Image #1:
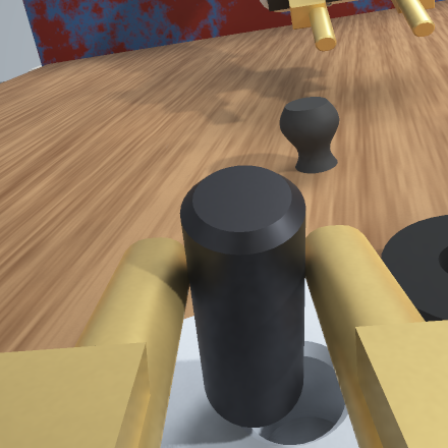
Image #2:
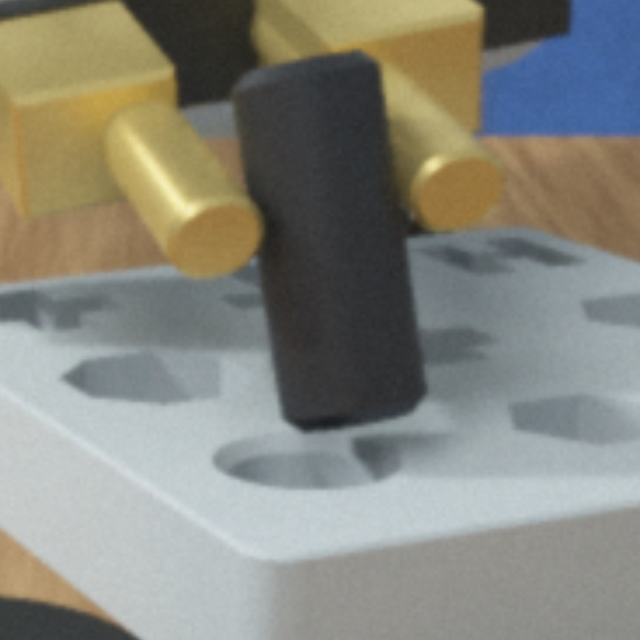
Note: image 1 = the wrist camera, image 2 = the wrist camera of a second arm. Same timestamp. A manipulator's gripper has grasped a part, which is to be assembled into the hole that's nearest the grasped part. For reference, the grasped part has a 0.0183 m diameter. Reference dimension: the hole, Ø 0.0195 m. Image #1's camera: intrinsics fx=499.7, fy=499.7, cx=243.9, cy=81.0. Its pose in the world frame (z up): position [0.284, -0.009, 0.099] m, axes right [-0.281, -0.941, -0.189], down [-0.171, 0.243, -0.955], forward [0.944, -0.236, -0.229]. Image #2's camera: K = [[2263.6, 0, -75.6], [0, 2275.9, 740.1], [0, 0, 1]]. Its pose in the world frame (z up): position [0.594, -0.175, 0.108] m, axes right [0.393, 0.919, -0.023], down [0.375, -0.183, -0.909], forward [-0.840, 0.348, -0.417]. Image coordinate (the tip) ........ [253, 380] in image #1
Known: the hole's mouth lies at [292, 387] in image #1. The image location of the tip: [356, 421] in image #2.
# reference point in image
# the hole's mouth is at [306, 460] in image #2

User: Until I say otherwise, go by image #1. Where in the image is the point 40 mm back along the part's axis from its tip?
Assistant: [243, 216]

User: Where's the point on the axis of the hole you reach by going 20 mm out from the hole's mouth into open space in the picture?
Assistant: [273, 296]

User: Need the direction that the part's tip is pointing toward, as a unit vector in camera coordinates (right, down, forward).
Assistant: [0.05, 0.88, 0.46]

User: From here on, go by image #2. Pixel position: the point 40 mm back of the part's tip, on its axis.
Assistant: [307, 95]

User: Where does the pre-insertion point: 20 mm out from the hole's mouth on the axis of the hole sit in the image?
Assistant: [314, 301]

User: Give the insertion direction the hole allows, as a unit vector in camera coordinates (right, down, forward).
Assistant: [0.02, 0.91, 0.42]

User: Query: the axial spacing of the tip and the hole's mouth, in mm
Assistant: 4 mm

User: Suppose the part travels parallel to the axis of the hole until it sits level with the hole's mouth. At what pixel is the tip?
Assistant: [354, 454]

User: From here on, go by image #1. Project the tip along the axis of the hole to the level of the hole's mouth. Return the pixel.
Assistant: [258, 399]

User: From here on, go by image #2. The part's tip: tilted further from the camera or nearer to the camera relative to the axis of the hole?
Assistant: nearer

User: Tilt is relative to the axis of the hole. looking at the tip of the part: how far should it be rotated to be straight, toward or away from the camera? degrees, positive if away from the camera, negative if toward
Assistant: +12°

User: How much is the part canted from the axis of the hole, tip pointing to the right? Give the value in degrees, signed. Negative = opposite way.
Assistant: 12

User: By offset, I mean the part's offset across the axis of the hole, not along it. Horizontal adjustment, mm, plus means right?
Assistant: -6 mm

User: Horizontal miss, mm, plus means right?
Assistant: 6 mm

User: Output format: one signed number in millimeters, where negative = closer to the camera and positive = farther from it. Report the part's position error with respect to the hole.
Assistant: 3

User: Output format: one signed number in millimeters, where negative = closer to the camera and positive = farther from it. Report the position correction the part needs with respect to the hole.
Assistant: -3
